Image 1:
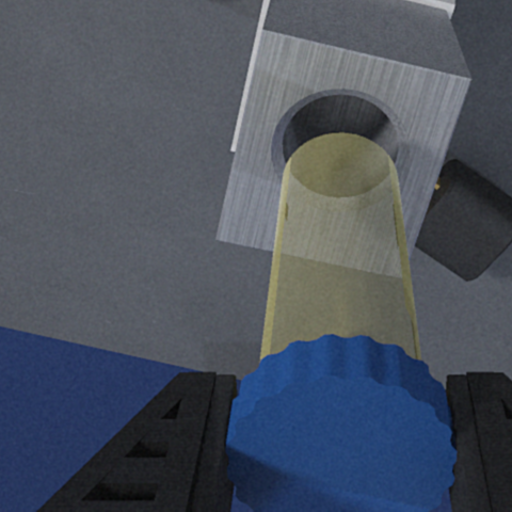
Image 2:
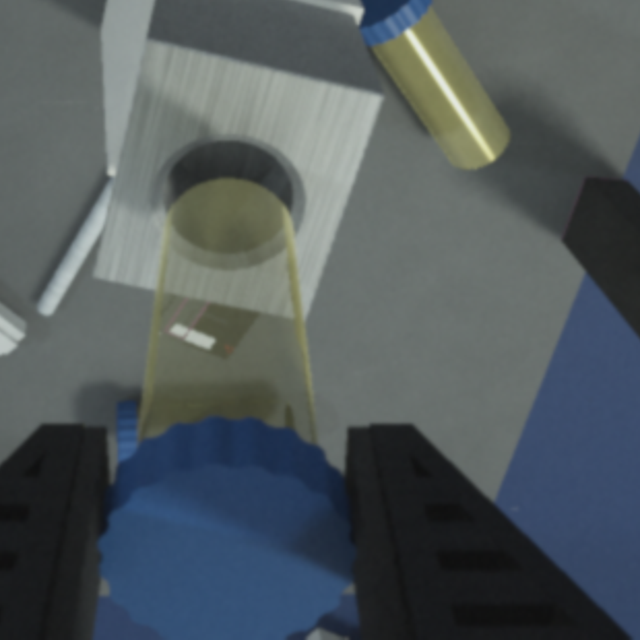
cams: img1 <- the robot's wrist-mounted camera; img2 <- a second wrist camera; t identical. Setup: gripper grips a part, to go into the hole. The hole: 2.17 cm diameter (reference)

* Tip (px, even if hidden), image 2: x=228, y=233
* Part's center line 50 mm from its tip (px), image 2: x=227, y=475
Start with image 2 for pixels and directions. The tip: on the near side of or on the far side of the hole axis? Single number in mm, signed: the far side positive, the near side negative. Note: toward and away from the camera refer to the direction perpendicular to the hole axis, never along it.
-0.6
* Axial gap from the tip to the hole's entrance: 9.9 mm
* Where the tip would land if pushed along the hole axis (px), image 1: x=340, y=155
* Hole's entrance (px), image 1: x=340, y=152
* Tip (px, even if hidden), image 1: x=340, y=182
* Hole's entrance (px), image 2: x=228, y=204
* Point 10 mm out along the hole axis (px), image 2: x=228, y=236
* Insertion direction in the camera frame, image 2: [0.00, -0.44, 0.90]
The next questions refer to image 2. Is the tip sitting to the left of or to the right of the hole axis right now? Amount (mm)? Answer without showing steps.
0.0 mm
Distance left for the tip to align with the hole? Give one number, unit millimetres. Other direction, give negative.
0.0
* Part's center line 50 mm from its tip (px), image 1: x=340, y=389
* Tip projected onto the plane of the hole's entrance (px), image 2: x=228, y=201
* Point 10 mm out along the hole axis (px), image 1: x=340, y=179
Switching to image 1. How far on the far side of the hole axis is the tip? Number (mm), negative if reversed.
0.6
